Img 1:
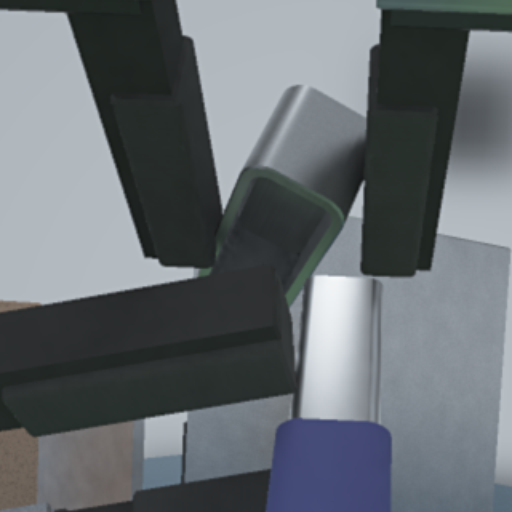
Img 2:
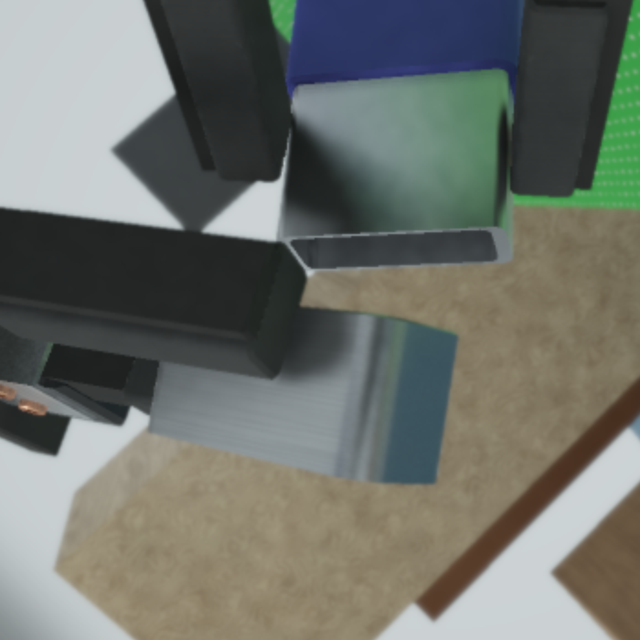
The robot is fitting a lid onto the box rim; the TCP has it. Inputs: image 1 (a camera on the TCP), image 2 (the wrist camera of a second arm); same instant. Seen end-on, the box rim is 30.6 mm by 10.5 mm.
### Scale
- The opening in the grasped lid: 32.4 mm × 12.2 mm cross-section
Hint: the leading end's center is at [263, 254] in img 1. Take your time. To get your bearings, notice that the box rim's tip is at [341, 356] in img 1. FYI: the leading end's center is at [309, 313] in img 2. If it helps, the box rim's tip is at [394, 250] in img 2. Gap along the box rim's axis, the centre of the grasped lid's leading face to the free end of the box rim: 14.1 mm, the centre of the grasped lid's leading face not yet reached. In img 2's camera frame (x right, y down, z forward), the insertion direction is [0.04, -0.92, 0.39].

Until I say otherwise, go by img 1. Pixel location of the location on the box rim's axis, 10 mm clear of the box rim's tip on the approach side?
[345, 307]
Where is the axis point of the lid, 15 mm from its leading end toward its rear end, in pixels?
[297, 184]
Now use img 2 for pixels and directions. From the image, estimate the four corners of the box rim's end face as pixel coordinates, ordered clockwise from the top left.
[271, 238], [504, 226], [514, 262], [297, 272]
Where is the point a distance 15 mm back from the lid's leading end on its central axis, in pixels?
[287, 441]
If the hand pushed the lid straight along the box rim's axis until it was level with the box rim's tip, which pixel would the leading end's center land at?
[320, 207]
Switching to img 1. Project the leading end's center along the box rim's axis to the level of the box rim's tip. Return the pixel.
[252, 321]
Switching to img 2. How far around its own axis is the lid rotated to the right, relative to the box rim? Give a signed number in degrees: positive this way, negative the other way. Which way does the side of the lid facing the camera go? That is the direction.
-22.8
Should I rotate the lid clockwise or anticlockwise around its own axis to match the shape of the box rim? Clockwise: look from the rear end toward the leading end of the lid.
Clockwise
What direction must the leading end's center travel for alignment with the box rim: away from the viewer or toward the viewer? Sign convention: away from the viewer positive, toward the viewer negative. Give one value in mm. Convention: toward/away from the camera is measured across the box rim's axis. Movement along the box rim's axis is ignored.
10.1
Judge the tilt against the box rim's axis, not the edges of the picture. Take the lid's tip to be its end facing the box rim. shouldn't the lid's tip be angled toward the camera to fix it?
no
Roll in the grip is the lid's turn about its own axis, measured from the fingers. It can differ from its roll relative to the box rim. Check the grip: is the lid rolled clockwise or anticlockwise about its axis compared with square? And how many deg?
Anticlockwise, 21.4 degrees
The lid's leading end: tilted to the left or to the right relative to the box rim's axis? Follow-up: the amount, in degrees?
Right, 4.6 degrees
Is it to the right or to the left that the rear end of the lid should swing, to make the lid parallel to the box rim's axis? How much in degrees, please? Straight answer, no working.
Right, 4.6 degrees
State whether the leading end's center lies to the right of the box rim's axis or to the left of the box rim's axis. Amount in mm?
Left, 9.8 mm
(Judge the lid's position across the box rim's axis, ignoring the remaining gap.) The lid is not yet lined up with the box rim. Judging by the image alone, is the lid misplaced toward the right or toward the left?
Toward the left
